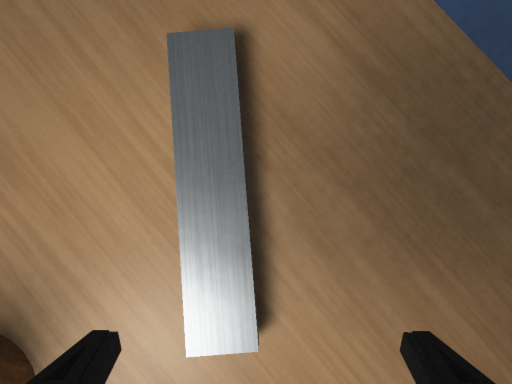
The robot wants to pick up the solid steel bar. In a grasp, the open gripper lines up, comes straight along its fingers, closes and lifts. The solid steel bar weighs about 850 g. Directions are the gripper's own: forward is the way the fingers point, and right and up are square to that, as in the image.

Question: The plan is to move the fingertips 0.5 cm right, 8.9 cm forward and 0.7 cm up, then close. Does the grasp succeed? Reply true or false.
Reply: false

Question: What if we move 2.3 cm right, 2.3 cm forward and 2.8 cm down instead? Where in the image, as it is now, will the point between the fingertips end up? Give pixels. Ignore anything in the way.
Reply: (324, 347)

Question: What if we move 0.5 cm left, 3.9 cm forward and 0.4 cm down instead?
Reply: (246, 267)

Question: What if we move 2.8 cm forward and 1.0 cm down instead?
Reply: (259, 298)
